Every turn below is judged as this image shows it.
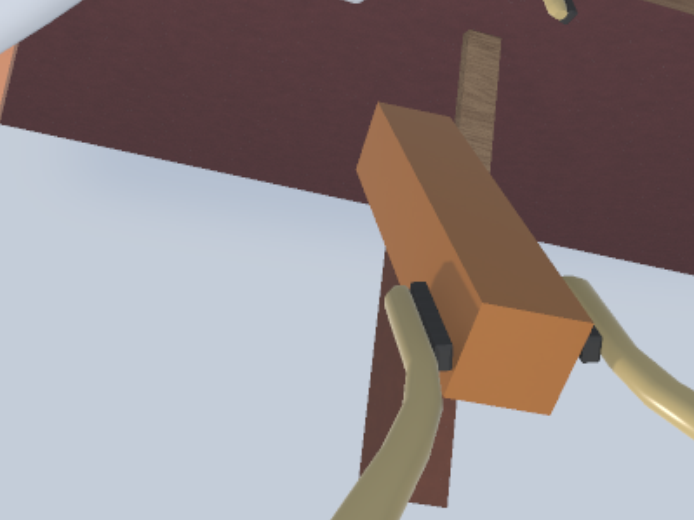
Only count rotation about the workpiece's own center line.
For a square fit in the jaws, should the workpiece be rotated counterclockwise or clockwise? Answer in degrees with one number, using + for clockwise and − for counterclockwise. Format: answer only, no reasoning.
-16
